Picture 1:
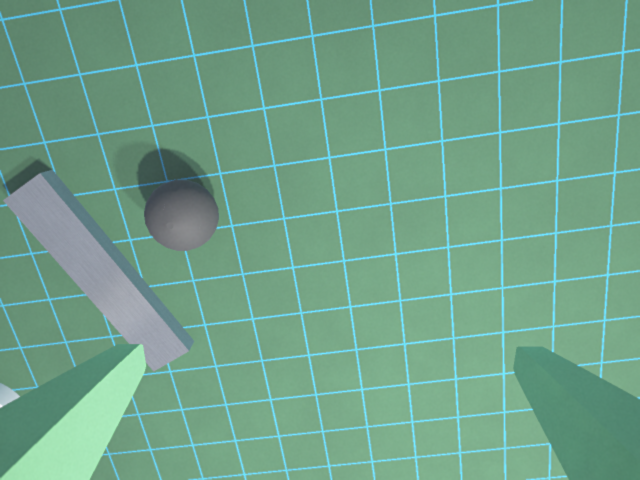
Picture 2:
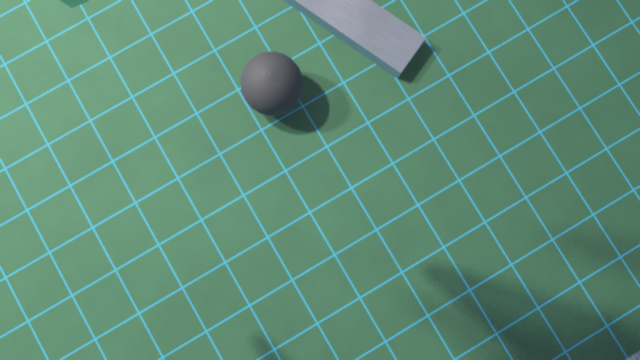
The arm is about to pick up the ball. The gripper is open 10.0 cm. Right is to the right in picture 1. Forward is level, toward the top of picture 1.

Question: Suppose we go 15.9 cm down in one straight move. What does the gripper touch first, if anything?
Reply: Nothing
